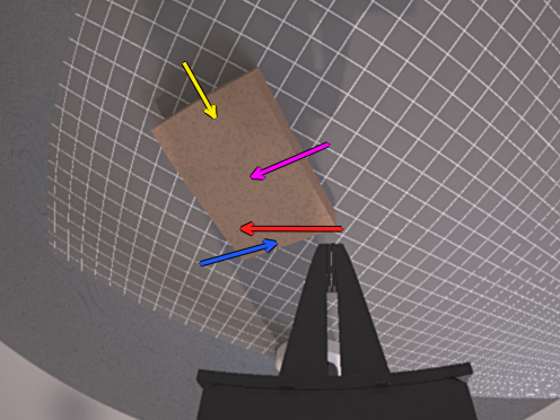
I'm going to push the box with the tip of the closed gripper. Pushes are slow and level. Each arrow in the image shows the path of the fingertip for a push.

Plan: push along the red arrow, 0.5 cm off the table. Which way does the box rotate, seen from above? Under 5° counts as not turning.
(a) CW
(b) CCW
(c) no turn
a
